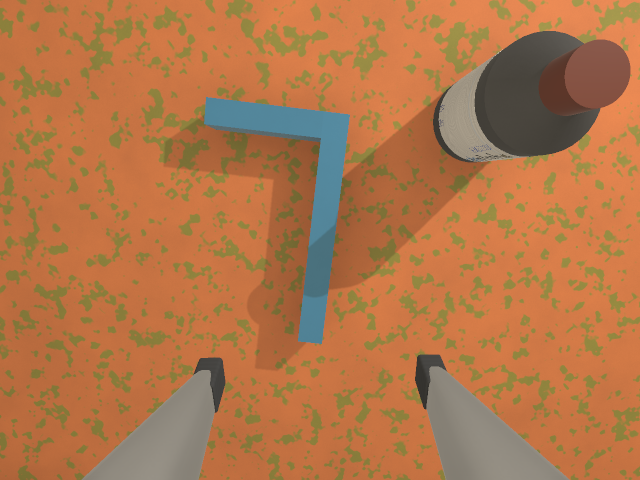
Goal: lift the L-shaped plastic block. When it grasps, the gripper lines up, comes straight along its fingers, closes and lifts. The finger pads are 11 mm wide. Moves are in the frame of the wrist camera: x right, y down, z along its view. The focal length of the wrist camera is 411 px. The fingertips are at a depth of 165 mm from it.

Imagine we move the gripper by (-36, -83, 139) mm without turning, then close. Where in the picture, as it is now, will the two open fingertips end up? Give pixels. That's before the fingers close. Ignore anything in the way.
(218, 198) and (322, 197)

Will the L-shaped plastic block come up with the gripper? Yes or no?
No

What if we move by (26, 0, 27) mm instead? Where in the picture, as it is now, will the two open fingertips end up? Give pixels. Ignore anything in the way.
(294, 352) and (458, 350)

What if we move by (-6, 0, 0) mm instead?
(208, 370) and (399, 367)

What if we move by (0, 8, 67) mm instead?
(252, 346) and (388, 344)

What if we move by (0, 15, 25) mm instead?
(236, 386) and (403, 383)

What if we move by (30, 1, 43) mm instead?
(303, 345) and (454, 342)

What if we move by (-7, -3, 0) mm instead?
(207, 362) and (399, 359)

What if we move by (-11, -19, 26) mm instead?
(214, 312) and (379, 310)
